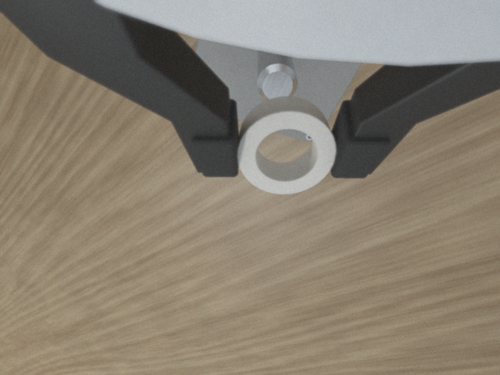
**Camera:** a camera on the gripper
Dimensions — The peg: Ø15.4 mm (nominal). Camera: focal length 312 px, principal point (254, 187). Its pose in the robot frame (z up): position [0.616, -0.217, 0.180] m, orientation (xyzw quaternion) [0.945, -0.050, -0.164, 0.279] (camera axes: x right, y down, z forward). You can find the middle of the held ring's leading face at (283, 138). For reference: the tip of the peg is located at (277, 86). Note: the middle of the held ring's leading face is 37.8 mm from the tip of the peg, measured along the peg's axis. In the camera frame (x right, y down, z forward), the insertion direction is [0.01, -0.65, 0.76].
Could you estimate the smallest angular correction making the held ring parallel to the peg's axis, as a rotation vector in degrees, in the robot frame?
[2, -1, -1]

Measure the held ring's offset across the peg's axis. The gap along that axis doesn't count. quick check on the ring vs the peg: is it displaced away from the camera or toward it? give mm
toward the camera, 0.8 mm

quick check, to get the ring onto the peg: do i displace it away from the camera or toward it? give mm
away from the camera, 0.8 mm

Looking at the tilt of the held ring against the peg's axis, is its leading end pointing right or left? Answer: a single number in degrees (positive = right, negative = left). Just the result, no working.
-1

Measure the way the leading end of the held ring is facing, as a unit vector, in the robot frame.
[-0.26, 0.13, -0.96]

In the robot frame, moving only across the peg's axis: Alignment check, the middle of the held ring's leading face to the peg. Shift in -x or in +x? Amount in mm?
0.1 mm -x
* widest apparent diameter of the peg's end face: 31 px
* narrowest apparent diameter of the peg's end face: 29 px
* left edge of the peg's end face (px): (262, 88)
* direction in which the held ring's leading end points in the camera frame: [0.00, -0.63, 0.78]
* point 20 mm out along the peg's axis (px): (280, 111)
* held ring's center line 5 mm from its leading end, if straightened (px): (285, 148)
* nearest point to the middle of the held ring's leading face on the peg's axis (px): (284, 141)
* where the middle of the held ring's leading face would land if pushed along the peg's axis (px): (277, 84)
